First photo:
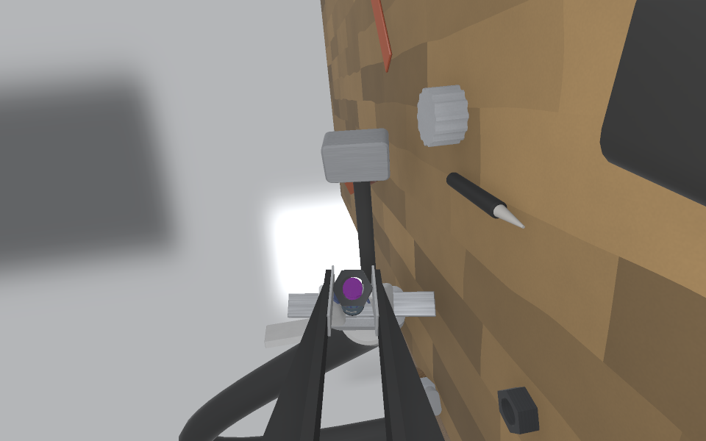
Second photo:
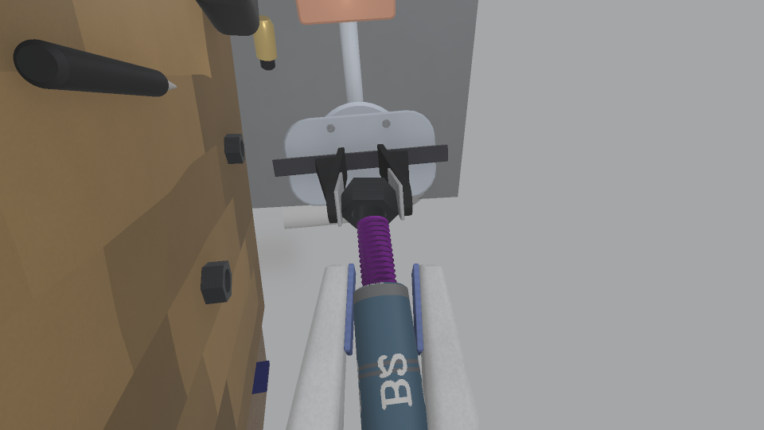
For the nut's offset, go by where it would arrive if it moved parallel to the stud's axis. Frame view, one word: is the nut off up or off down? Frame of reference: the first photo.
down
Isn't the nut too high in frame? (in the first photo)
No
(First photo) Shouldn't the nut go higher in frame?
Yes
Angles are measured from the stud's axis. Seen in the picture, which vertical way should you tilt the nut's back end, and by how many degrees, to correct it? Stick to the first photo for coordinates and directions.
Up, 5.7°
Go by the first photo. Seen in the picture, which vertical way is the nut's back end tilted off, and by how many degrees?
Down, 5.7°
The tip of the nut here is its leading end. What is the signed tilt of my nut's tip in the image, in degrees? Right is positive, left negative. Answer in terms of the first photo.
6.5°
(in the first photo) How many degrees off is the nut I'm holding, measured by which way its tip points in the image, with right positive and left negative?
6.5°
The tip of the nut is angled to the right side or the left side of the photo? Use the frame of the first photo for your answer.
It is angled to the right side.
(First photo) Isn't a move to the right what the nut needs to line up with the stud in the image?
No
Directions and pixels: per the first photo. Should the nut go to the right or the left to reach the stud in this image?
The left
